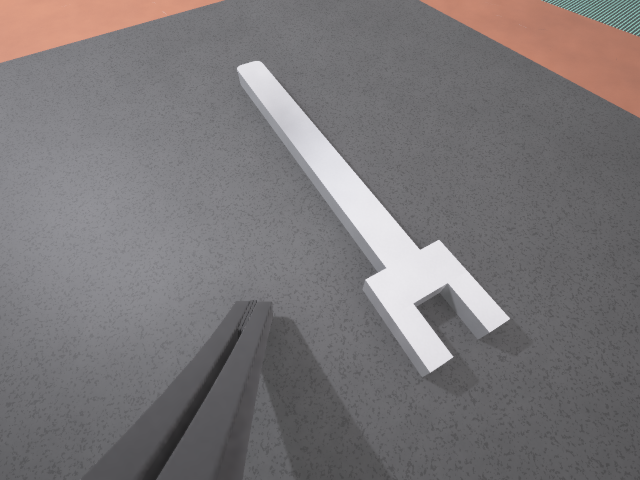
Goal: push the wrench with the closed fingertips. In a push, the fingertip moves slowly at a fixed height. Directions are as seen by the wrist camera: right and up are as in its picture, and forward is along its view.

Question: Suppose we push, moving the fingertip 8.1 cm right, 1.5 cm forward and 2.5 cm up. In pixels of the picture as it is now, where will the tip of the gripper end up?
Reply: (431, 249)

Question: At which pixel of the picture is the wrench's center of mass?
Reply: (335, 181)

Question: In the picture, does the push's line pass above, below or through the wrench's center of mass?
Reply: Below it

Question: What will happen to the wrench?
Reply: It slides, and turns counterclockwise by about 20° (seen from above).

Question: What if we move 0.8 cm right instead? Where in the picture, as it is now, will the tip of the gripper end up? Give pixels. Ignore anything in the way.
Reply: (273, 308)

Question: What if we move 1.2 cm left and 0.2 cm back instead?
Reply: (225, 309)

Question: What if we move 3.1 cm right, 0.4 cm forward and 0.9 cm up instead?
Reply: (326, 285)
